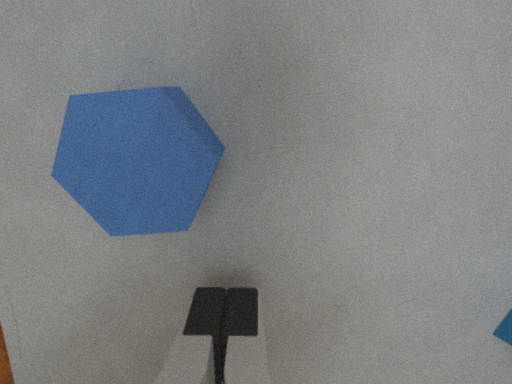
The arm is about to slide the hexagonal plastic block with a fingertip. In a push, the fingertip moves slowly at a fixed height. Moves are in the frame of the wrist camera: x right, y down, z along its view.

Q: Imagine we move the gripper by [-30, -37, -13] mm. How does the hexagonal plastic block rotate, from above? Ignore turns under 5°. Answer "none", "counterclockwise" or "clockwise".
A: clockwise

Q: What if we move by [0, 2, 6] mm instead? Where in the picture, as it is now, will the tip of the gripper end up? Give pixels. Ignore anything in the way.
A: [228, 310]

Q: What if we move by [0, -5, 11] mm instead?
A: [230, 287]

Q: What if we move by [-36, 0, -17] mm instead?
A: [98, 337]

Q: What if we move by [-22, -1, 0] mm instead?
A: [165, 311]

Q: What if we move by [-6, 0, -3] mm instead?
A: [209, 316]
